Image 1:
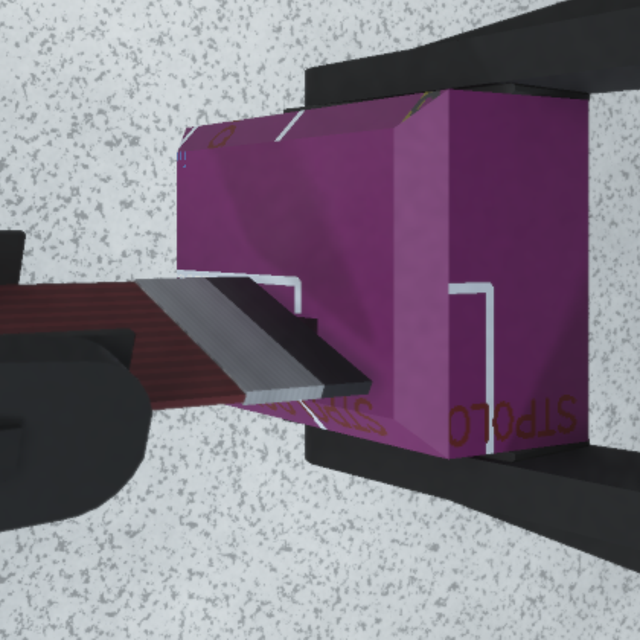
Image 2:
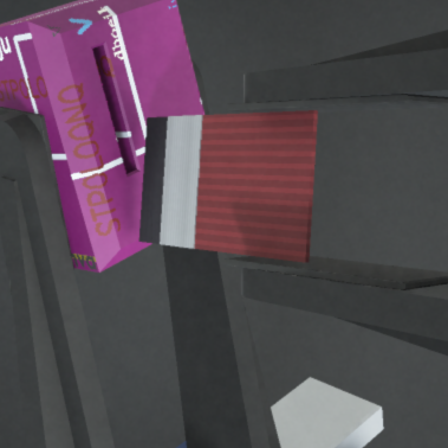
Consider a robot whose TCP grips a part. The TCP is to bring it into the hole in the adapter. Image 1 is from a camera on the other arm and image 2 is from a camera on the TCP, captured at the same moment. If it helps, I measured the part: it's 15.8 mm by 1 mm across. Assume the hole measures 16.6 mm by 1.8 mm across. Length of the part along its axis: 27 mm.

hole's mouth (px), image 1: (250, 323)
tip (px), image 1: (304, 330)
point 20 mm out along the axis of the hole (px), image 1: (18, 334)
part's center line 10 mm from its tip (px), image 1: (184, 337)
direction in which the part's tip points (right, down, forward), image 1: [0.88, 0.00, 0.48]
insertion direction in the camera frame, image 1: [0.88, 0.00, 0.48]
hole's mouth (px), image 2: (116, 110)
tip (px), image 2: (145, 179)
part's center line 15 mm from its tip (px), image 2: (230, 183)
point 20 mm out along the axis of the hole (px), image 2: (230, 103)
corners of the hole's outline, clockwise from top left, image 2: (93, 48), (104, 44), (138, 169), (128, 174)
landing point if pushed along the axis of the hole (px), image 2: (136, 179)
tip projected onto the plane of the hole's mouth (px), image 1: (324, 329)

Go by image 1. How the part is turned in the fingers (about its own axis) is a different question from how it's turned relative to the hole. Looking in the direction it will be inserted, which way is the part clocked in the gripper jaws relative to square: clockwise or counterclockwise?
Clockwise

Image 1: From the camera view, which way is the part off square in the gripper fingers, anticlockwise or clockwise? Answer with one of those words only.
clockwise

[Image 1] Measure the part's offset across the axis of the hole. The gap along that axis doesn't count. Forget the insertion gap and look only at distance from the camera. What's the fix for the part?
Move it away from the camera.

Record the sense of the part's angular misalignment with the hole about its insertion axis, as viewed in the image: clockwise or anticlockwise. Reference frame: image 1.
clockwise

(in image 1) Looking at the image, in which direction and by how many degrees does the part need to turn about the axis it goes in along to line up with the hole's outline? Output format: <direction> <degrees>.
counterclockwise 24
